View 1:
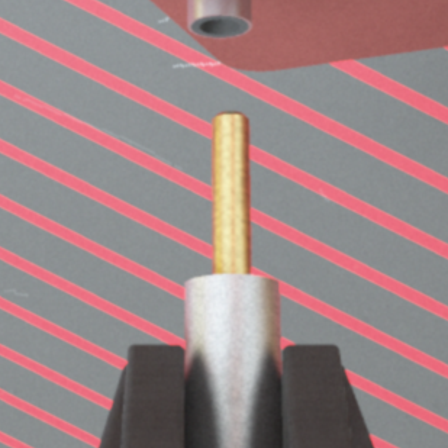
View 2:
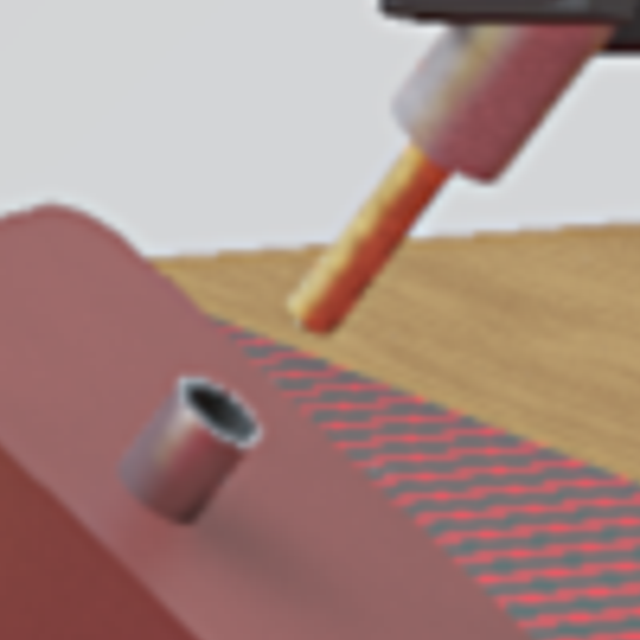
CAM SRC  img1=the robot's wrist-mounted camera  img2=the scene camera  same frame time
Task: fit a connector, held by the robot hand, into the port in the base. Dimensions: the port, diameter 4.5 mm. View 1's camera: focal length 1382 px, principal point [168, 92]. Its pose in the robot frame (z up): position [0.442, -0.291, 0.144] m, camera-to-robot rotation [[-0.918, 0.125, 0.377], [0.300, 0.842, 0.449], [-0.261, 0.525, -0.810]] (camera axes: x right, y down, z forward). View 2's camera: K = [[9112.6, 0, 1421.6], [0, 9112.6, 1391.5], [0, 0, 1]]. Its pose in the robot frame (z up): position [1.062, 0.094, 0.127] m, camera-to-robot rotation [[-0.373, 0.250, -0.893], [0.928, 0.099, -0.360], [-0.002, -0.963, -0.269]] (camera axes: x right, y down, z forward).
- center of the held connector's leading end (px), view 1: [230, 114]
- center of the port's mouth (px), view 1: [219, 26]
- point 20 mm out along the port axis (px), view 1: [221, 207]
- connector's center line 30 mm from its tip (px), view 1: [233, 404]
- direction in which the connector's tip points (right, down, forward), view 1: [0.01, -0.94, 0.33]
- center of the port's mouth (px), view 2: [218, 410]
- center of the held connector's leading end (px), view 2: [308, 322]
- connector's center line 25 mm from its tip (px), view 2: [502, 64]
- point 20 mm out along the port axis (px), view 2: [371, 207]
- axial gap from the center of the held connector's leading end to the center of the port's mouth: 9.7 mm
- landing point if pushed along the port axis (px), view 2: [234, 419]
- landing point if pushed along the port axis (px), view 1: [229, 29]

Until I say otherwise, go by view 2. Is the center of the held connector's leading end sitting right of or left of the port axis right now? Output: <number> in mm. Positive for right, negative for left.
1.3

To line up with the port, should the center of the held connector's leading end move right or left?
left

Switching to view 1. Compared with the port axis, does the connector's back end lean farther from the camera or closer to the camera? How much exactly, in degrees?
0 deg

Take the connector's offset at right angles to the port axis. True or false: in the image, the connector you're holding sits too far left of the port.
False

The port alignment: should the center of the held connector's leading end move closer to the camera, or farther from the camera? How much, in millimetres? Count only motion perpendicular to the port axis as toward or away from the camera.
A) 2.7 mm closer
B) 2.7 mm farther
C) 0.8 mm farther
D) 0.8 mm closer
D

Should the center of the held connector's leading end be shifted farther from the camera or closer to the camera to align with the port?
closer
